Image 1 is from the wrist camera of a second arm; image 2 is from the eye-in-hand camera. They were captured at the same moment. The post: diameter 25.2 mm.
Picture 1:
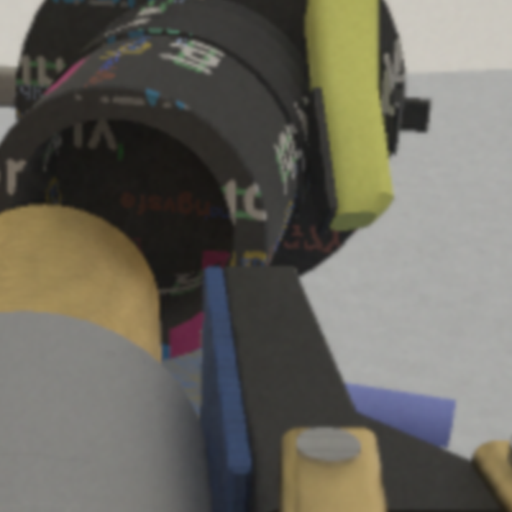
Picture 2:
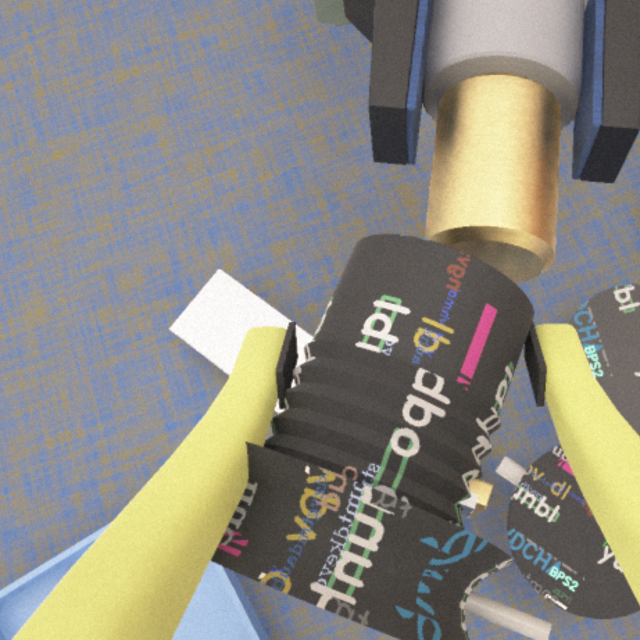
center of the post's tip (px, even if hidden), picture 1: (48, 302)
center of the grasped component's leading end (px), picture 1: (120, 230)
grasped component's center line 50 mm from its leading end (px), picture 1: (211, 102)
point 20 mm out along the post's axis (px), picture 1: (55, 234)
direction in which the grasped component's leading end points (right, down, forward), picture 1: [-0.26, 0.47, -0.84]
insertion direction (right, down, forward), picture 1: [0.00, 0.48, -0.87]
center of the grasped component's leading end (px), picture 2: (442, 284)
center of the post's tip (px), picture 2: (487, 264)
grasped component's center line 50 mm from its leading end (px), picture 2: (334, 552)
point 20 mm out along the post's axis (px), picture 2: (480, 364)
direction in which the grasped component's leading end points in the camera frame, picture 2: [0.36, -0.87, 0.32]
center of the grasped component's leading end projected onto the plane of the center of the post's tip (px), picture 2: (446, 247)
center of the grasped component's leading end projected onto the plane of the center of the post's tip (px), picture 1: (120, 255)
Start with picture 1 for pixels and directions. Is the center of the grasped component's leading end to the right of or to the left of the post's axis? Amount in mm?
right, 8 mm
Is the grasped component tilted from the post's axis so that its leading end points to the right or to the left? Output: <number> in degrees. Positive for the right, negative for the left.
-15.3
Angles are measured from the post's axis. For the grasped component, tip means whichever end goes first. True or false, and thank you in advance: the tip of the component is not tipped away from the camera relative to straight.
False
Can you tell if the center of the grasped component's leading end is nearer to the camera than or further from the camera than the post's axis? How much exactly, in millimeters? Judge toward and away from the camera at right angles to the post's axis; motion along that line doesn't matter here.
nearer, 6 mm
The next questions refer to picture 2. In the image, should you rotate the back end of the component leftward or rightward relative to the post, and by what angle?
Rightward, 15.3°
